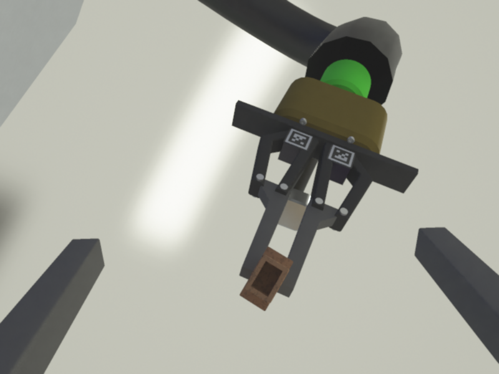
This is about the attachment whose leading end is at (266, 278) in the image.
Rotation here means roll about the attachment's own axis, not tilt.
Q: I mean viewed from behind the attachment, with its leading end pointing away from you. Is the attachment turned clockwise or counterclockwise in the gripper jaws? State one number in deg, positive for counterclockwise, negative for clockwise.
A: 8
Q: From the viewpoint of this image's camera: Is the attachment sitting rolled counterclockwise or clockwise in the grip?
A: Clockwise
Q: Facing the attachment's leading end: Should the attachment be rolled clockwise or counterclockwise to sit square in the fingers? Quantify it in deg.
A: Counterclockwise, 8 degrees
